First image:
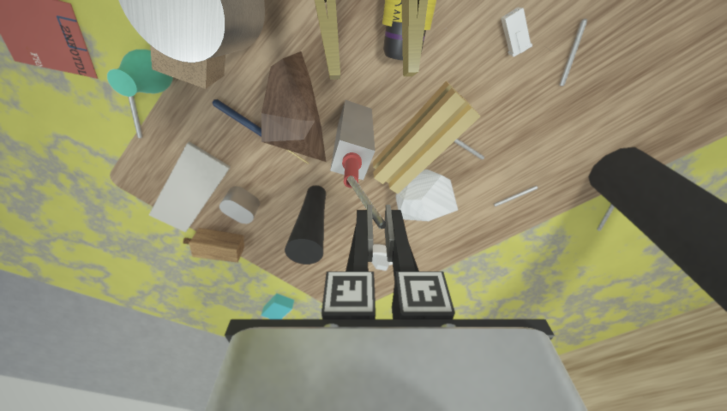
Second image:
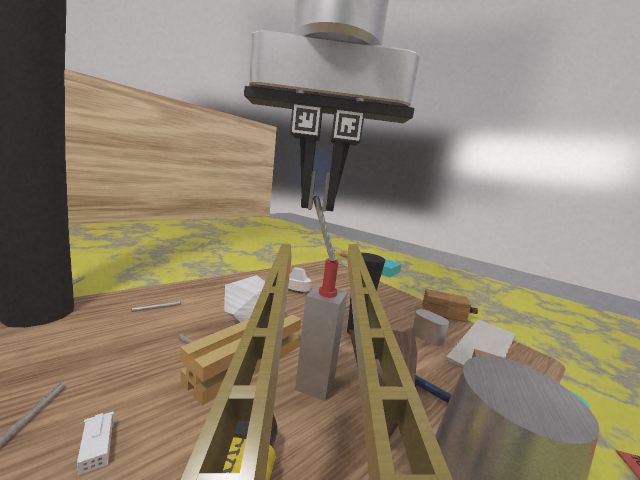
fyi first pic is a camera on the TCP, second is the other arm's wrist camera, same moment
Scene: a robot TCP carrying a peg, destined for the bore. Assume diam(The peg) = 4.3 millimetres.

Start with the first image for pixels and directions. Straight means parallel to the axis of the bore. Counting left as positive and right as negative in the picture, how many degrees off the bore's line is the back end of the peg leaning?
-22°

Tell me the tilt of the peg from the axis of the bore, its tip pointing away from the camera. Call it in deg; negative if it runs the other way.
3

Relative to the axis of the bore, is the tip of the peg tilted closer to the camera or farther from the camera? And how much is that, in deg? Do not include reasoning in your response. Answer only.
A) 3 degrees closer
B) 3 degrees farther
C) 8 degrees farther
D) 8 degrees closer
B

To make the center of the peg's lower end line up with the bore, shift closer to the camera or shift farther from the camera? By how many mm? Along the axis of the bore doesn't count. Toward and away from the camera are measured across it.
Farther, 3.3 mm

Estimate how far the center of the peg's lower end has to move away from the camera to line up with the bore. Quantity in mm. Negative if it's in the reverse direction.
3.3
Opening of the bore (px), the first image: (350, 182)
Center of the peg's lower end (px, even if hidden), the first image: (350, 178)
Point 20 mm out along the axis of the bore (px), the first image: (349, 202)
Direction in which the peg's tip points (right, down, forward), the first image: [-0.37, -0.58, 0.72]
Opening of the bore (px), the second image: (332, 260)
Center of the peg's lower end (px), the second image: (332, 260)
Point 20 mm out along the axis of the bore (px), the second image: (335, 232)
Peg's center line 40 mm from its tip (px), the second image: (317, 205)
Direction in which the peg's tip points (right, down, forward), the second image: [0.26, 0.94, 0.23]
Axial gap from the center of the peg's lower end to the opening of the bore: 0.7 mm
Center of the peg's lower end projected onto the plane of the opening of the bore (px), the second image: (332, 261)
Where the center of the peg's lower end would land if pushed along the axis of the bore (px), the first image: (350, 177)
